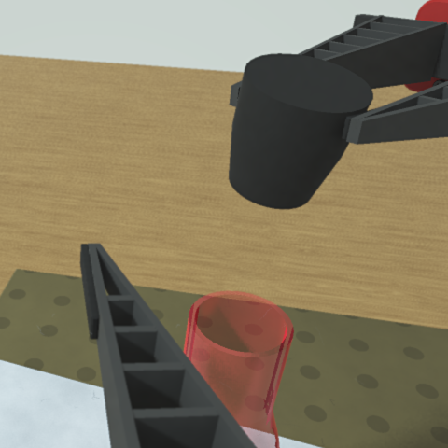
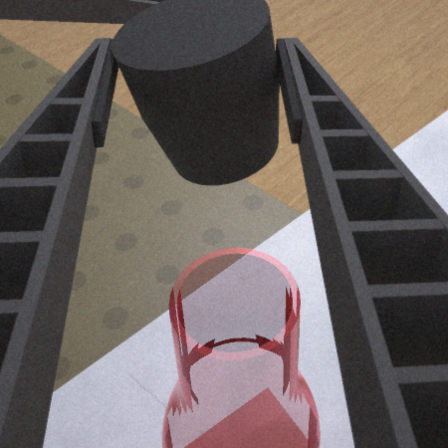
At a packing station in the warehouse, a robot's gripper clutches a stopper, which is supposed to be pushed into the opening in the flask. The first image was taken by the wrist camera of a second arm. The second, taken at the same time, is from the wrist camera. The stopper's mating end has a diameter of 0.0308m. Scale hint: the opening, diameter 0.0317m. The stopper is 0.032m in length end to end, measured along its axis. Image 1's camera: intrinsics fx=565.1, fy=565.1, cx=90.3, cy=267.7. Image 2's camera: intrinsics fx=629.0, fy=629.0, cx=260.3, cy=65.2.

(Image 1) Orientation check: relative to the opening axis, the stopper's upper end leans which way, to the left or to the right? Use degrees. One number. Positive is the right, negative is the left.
7
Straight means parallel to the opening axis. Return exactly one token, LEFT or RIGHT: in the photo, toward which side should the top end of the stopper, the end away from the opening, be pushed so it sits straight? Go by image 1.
LEFT
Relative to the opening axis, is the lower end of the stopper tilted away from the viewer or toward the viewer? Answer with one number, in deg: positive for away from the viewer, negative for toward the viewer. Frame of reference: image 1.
8
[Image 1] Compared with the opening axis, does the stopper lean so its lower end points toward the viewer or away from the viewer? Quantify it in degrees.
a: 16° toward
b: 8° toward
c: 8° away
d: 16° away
c
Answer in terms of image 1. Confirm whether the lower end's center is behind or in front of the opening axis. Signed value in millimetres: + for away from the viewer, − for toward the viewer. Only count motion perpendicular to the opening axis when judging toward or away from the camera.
-0.4
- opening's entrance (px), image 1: (240, 321)
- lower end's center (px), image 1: (269, 183)
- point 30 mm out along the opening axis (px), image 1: (255, 249)
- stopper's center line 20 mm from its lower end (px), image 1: (292, 123)
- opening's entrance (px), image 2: (234, 299)
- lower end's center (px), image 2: (225, 148)
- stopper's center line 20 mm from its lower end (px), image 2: (204, 75)
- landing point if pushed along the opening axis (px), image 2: (233, 298)
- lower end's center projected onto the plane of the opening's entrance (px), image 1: (240, 322)
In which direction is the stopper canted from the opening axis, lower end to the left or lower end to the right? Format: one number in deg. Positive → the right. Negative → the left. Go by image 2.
10
